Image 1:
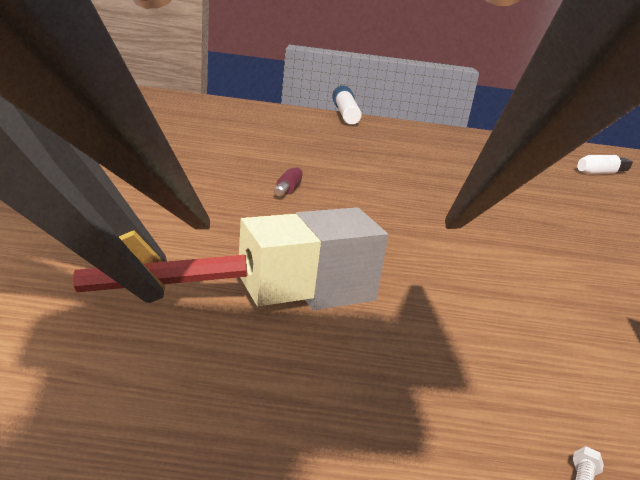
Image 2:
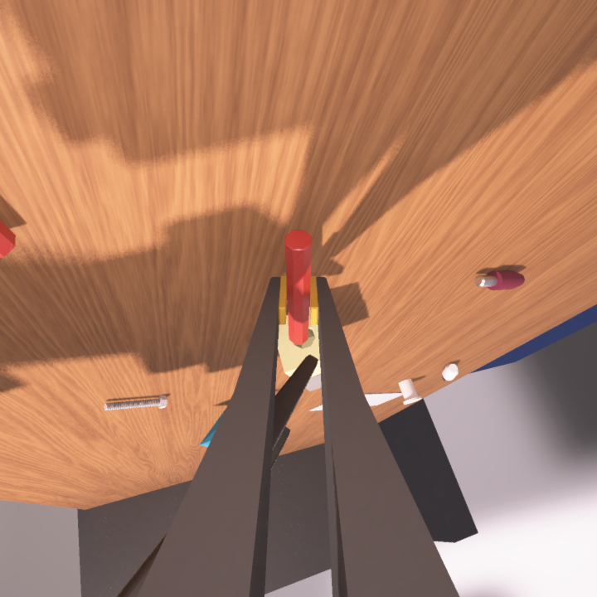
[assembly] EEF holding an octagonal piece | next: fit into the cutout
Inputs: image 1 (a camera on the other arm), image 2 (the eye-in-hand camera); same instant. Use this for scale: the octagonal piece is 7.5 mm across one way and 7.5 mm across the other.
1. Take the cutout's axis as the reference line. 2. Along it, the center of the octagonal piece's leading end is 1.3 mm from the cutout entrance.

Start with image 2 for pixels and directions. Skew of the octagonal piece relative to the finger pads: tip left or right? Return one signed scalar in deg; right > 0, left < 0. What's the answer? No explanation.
0

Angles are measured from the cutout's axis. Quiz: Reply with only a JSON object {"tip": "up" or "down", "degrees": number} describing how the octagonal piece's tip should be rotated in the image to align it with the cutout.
{"tip": "up", "degrees": 13}

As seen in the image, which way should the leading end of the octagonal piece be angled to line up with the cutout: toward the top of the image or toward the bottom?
top

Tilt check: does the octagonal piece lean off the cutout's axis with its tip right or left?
left

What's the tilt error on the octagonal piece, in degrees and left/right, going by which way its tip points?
14° left
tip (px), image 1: (246, 265)
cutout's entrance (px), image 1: (248, 261)
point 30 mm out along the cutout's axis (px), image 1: (158, 271)
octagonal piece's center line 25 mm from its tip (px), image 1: (171, 272)
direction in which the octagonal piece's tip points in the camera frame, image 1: [0.99, -0.09, 0.09]
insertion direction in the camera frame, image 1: [0.91, -0.09, 0.41]
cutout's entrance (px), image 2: (303, 336)
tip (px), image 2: (298, 336)
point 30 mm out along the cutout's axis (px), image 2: (282, 312)
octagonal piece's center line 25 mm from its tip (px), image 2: (298, 300)
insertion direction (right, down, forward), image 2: [0.24, 0.35, 0.90]
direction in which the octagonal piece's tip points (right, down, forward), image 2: [0.00, 0.56, 0.83]
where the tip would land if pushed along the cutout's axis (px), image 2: (299, 337)
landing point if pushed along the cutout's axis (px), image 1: (250, 265)

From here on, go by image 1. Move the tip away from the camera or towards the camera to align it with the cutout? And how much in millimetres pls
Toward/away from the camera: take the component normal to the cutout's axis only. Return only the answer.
1 mm away

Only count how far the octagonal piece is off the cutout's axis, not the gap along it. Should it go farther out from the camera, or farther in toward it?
Farther out from the camera, 1 mm.

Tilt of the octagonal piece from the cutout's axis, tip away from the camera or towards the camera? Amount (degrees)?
19° towards
